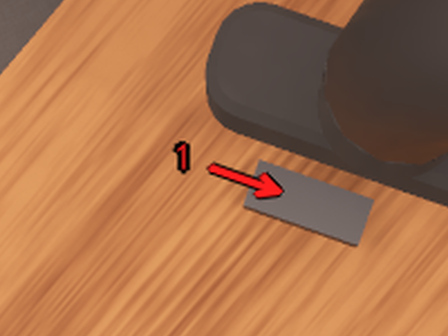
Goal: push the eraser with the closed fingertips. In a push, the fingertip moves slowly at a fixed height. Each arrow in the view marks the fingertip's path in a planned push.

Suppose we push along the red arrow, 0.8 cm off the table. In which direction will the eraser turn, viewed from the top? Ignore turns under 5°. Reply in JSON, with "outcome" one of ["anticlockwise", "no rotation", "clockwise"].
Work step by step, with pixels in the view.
The push goes from [212, 168] to [277, 191].
In the view, it goes mostly right.
The center of mass is at [308, 204].
The push's line passes through the center of mass.
Pushing right, through the center of mass, slides it with almost no turn.
Answer: {"outcome": "no rotation"}
